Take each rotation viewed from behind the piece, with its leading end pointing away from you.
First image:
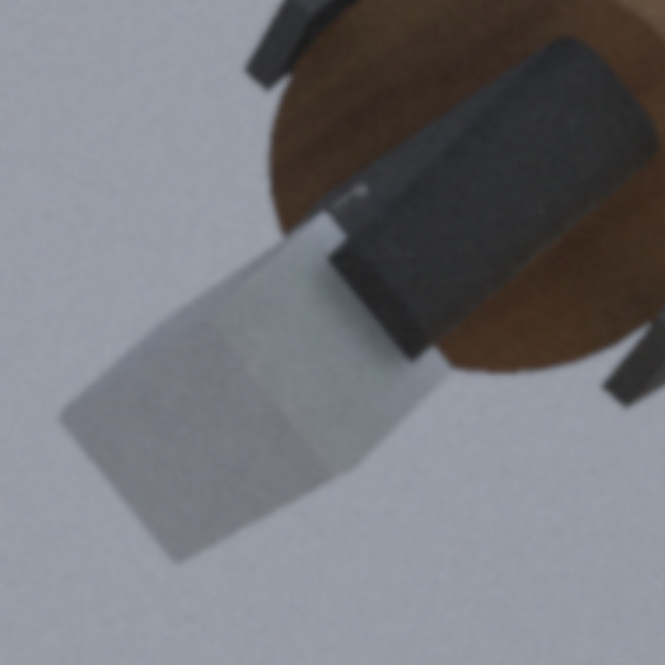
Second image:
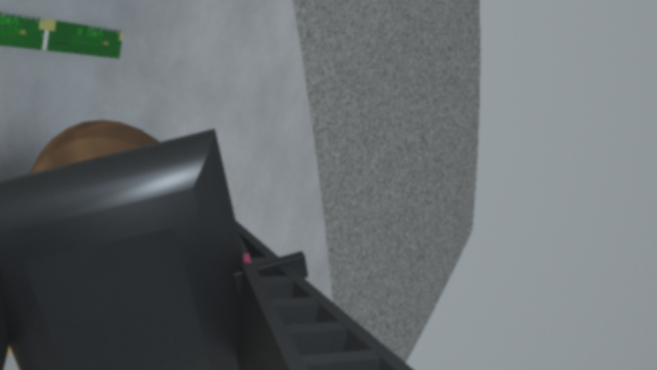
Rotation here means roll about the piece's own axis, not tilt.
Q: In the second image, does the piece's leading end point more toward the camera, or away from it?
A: away

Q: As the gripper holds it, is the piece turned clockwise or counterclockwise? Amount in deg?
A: counterclockwise, 15.0°
